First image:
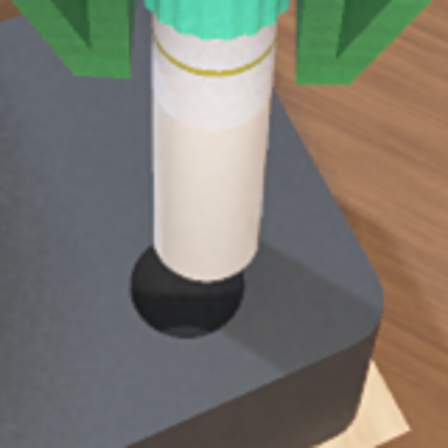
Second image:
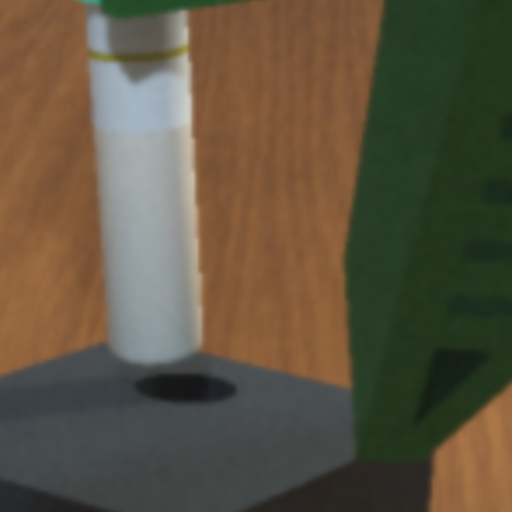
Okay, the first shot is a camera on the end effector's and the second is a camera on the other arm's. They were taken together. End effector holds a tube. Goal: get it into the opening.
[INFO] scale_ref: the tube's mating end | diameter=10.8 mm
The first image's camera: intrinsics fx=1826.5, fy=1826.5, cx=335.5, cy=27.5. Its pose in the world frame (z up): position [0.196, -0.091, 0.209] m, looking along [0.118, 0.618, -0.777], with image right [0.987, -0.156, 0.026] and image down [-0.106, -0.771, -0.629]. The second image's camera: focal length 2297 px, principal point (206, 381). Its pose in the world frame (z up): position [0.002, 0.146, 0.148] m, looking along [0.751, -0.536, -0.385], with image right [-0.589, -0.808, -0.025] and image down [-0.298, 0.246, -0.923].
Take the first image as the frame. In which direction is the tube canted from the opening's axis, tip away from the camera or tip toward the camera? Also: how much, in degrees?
Toward, 6 degrees

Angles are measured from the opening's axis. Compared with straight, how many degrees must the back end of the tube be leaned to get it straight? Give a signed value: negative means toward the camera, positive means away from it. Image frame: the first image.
-6°

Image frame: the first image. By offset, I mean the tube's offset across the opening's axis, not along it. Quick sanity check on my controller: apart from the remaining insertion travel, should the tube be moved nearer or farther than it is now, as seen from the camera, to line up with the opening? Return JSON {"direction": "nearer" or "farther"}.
{"direction": "nearer"}

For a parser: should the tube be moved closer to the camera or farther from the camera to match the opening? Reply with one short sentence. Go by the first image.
It should be moved closer to the camera.

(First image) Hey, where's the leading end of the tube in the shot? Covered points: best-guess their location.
(206, 239)

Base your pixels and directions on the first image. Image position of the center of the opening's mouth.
(187, 285)

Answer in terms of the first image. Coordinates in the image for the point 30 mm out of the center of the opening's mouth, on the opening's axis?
(191, 143)

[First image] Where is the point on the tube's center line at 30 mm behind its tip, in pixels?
(213, 59)

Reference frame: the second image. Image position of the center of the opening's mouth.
(185, 387)

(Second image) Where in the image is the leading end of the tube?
(156, 349)

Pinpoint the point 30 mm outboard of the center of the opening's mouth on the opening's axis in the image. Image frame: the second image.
(197, 130)

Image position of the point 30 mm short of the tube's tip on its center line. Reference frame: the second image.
(140, 92)

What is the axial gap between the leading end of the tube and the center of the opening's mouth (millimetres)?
4.4 mm

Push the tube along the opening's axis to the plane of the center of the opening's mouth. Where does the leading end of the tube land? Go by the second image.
(154, 386)

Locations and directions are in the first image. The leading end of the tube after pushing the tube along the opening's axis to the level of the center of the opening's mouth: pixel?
(205, 258)

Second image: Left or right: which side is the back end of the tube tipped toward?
Left

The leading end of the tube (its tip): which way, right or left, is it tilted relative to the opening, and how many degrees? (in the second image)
Right, 5°

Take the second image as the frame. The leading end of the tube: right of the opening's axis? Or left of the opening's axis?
Left

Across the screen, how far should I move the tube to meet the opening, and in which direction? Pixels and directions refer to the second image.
3.6 mm to the right
